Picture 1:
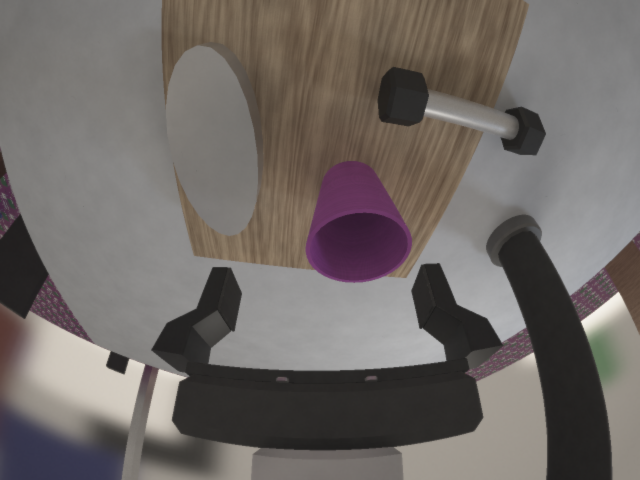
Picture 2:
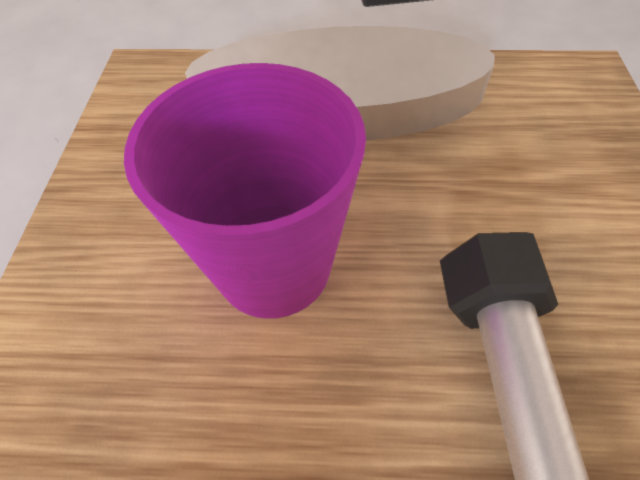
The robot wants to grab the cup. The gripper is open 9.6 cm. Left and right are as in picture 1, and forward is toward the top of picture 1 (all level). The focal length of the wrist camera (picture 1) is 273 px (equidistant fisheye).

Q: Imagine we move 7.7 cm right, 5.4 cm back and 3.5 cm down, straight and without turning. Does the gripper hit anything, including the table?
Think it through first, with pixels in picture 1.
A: Path of the gripper's tip: [326, 280] to [422, 283]
Height above the table: 15.2 cm to 11.7 cm
Nothing is in the way.
Answer: No.

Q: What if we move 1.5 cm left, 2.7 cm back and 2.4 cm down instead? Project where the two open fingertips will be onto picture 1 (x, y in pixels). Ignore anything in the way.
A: [232, 276] and [375, 274]

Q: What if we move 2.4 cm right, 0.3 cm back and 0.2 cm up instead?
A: [281, 289] and [454, 283]

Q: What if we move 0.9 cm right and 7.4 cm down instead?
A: [271, 198] and [403, 196]

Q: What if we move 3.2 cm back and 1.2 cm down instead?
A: [251, 294] and [398, 292]
